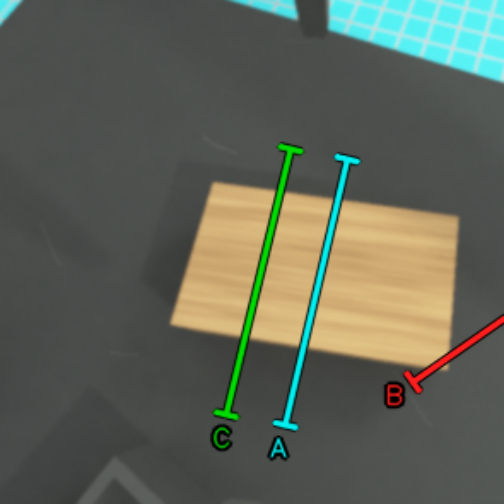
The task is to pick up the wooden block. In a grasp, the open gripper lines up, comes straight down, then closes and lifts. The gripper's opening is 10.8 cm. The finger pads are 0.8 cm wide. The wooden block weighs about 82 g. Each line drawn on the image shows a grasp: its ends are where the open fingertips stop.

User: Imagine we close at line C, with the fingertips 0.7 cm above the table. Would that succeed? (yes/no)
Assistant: yes
